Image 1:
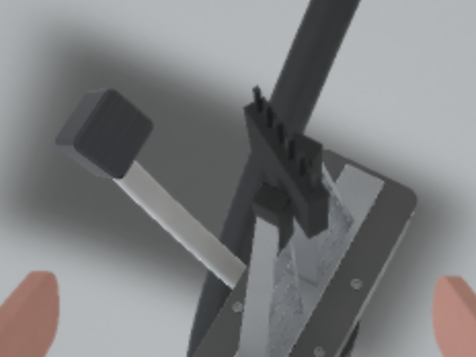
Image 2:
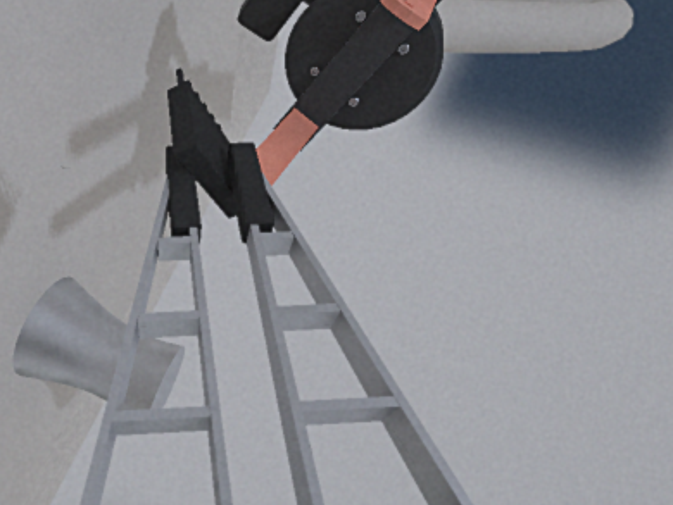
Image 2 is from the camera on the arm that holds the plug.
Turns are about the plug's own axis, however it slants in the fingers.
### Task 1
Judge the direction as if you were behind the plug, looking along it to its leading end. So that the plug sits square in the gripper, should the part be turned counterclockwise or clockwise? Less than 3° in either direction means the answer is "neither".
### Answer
Clockwise

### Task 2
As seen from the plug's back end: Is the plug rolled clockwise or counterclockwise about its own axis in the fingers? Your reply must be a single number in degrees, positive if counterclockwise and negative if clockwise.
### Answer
30

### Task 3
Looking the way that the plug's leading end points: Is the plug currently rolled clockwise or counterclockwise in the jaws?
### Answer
Counterclockwise

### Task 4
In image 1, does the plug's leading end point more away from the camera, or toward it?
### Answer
Toward
